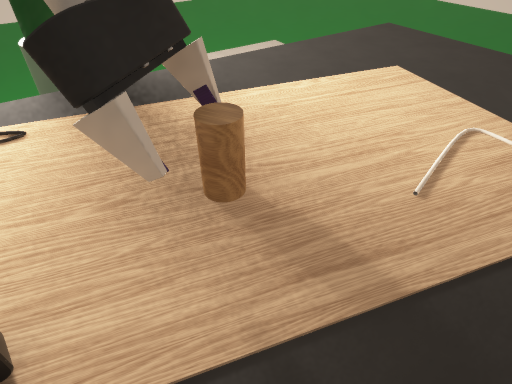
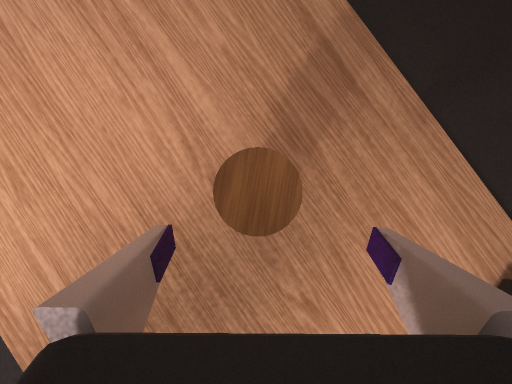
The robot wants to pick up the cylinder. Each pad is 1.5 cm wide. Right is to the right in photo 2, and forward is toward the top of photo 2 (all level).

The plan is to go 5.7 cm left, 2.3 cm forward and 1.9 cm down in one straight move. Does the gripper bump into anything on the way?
Yes
